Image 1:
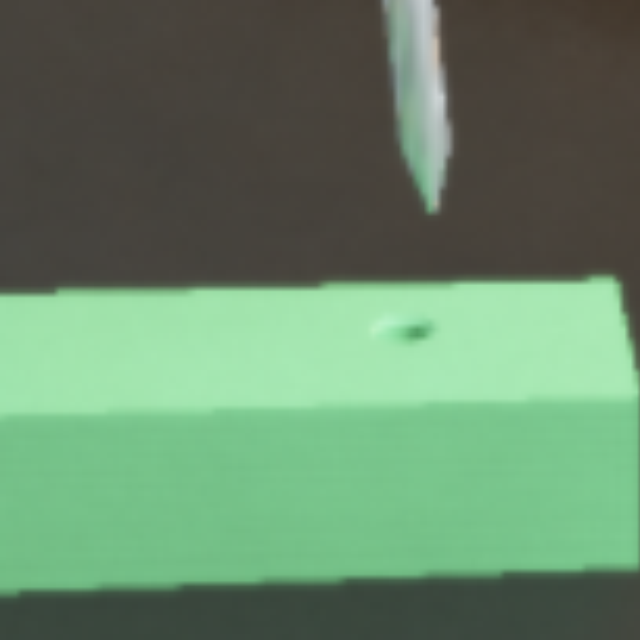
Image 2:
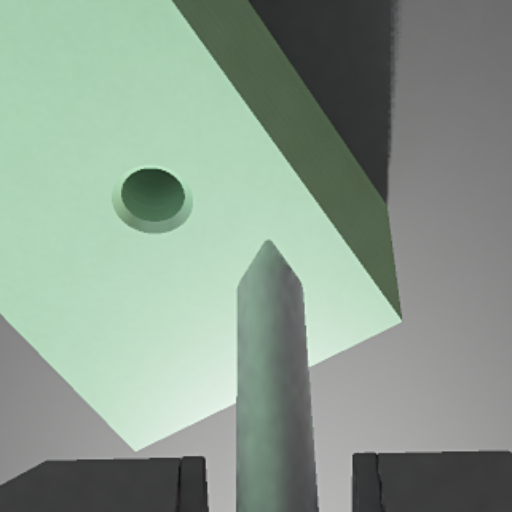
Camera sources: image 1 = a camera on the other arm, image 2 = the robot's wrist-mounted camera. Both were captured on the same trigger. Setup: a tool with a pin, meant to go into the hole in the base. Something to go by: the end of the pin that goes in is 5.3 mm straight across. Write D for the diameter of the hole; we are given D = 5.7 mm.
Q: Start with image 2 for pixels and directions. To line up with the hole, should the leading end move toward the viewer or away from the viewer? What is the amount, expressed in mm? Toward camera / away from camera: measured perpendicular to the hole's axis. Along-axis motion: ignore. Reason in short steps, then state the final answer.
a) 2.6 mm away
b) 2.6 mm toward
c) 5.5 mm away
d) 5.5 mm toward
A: Image 2: leading end at (268, 243), hole at (152, 200)
Image 1: leading end at (432, 212), hole at (403, 328)
Let g be the gap along the axis, d the offset away from image 2's camera, and s the offset to the right in image 2
s ≈ 10.1 mm
In image 2 it looks 2.5 mm out along the axis: 0.55 g + 0.83 d - 0.06 s = 2.5
In image 1 it looks 12.7 mm out along the axis: 0.92 g - 0.23 d + 0.32 s = 12.7
Solving: g = 9.6 mm, d = -2.6 mm
So: a
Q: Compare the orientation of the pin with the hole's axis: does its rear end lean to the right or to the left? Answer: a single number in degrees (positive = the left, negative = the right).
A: 0
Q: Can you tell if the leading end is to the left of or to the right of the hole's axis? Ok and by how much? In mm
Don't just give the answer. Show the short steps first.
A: Leading end at (268, 243), hole at (152, 200)
Gap along the axis ≈ 9.6 mm
Pushed straight in, it lands at (267, 181)
Its miss has a component of 113.9 px to the right
Scale that way ≈ 11.28 px/mm
Offset = 113.9 / 11.28 = 10.1 mm
So: right, 10.1 mm
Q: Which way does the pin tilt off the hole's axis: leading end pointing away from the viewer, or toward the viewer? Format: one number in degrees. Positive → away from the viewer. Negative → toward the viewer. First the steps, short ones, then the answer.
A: Leading end at (268, 243)
30 mm back along its center line: (276, 465)
If it were straight, that would be at (273, 495)
The difference has a component of 29.5 px toward the viewer
At about 10.54 px/mm, that's 29.5 / 10.54 = 2.8 mm
Its rear end leans asin(2.8 / 30) = 5° that way, so its leading end points away from the viewer
So: +5
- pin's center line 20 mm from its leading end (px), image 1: (412, 34)
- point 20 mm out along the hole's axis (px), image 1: (396, 153)
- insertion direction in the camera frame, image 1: [-0.04, 0.87, 0.49]
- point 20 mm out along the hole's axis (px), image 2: (140, 340)
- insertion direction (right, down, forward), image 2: [-0.06, -0.68, 0.73]
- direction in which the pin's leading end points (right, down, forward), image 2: [-0.07, -0.61, 0.79]
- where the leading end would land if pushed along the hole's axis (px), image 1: (435, 293)
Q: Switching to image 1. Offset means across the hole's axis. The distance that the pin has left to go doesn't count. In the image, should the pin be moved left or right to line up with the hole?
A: Left
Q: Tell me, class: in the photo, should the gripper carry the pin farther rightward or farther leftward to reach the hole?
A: It should carry it farther leftward.
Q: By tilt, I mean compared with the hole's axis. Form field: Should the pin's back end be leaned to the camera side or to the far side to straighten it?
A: The back end should be leaned 3° to the camera side.
